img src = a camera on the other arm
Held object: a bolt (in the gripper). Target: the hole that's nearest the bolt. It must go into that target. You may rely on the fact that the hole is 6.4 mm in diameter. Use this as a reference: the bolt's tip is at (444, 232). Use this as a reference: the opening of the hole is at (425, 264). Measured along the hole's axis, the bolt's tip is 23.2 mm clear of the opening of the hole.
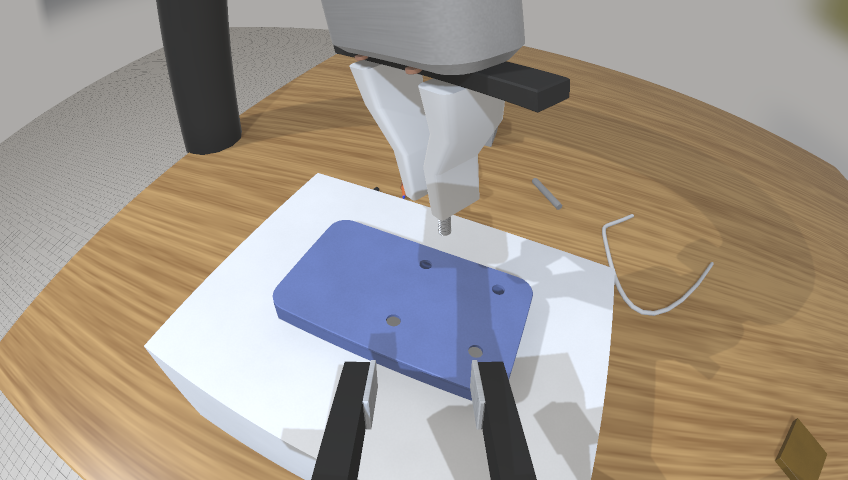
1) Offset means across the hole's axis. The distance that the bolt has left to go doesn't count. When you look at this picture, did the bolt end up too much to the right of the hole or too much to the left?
right
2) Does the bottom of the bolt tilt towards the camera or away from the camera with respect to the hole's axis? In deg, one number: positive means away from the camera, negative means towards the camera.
-4.0
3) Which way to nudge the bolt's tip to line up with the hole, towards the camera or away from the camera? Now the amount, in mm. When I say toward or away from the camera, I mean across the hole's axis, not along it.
away, 0.8 mm
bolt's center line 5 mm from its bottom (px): (444, 223)
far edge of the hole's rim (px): (426, 259)
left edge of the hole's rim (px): (419, 263)
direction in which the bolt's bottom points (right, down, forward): [0.05, 0.79, 0.61]
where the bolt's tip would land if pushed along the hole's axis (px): (439, 267)
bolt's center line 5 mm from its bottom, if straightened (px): (446, 223)
